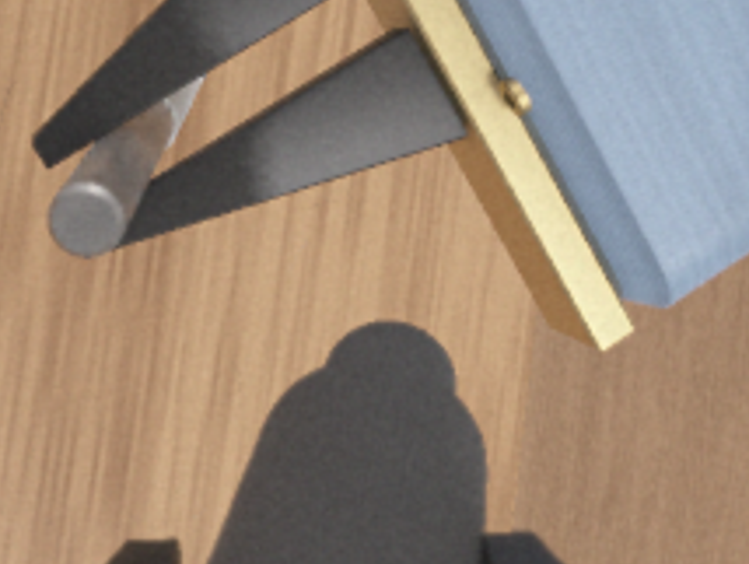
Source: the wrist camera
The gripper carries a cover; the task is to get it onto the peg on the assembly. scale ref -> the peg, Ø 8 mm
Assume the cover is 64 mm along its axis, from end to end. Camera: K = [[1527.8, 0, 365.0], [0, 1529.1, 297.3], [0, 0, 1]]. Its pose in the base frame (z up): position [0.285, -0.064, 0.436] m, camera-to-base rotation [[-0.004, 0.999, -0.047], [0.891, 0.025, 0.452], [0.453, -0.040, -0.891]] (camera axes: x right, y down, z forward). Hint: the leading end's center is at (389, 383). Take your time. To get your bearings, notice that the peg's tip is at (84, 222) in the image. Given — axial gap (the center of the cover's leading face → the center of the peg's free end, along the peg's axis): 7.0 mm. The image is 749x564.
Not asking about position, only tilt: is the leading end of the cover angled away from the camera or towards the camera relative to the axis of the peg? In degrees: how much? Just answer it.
2° towards
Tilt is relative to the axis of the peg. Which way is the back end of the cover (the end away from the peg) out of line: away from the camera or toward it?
Away from the camera
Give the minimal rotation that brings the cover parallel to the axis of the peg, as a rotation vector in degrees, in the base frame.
[-7, -2, 2]
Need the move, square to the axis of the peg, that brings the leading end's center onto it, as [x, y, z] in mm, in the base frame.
[-14.0, -30.6, -8.9]
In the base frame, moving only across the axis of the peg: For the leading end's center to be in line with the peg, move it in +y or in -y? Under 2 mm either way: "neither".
-y
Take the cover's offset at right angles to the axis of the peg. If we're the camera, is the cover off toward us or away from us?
away from us
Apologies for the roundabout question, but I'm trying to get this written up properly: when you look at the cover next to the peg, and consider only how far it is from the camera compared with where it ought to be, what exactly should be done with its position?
Move it closer to the camera
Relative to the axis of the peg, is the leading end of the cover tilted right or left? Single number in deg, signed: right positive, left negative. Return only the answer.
7
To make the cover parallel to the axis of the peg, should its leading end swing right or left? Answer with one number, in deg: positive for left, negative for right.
7
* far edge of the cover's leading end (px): (376, 443)
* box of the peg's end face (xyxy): [52, 191, 116, 253]
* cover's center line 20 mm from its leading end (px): (372, 462)
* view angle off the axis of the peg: 16°
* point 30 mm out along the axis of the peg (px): (32, 308)
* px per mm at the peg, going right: 9.8
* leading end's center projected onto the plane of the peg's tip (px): (386, 360)
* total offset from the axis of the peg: 34.8 mm
